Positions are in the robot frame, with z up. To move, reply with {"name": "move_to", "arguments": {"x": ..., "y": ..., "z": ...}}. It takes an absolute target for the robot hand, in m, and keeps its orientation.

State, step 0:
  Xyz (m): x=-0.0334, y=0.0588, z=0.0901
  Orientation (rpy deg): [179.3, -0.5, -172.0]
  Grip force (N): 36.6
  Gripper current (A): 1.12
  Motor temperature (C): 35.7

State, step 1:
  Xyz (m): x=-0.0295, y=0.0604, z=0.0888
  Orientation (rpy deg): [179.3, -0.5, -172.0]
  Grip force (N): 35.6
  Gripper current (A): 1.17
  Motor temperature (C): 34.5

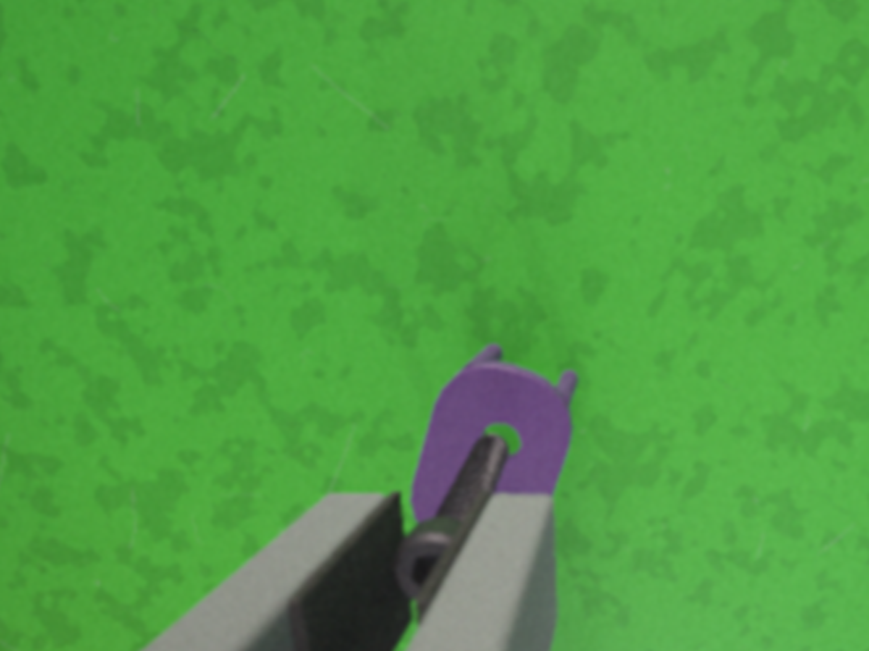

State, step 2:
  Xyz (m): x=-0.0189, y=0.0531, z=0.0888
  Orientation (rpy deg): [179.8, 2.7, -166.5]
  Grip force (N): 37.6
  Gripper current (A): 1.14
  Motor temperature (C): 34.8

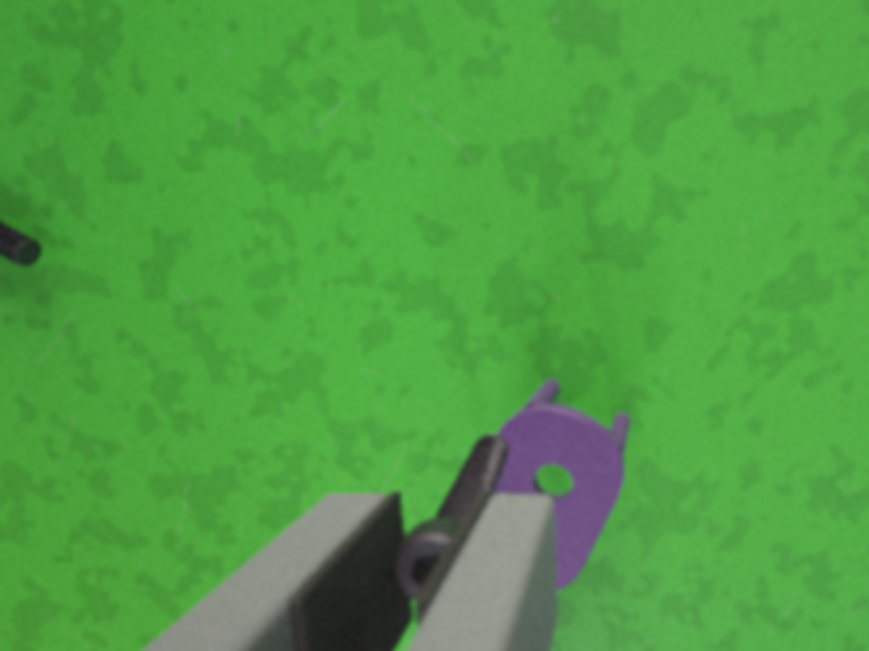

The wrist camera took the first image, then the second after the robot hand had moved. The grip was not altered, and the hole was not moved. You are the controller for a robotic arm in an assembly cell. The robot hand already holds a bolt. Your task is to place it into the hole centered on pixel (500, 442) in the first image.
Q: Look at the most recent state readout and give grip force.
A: 37.6 N
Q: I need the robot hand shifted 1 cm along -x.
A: {"name": "move_to", "arguments": {"x": -0.0289, "y": 0.0531, "z": 0.0888}}
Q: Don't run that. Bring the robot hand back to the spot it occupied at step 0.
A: {"name": "move_to", "arguments": {"x": -0.0334, "y": 0.0588, "z": 0.0901}}
